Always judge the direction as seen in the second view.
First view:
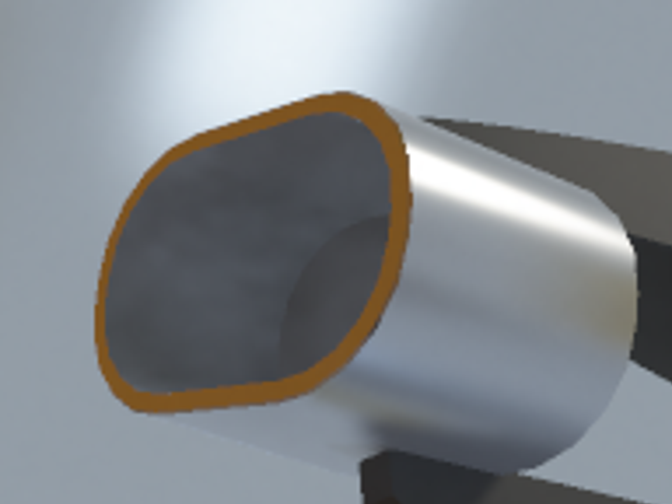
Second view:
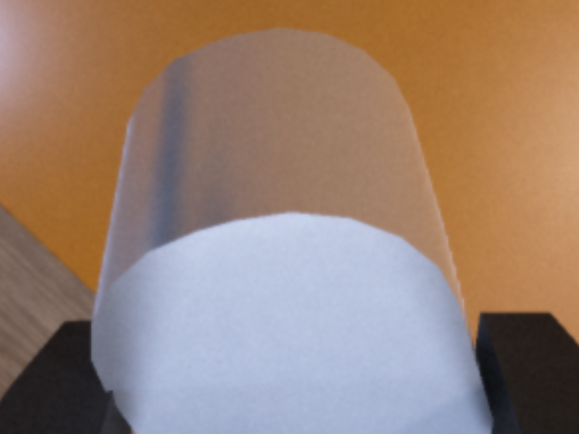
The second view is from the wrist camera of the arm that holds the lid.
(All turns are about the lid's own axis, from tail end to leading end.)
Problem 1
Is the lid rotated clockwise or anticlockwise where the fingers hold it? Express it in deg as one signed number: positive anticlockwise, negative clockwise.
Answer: 17
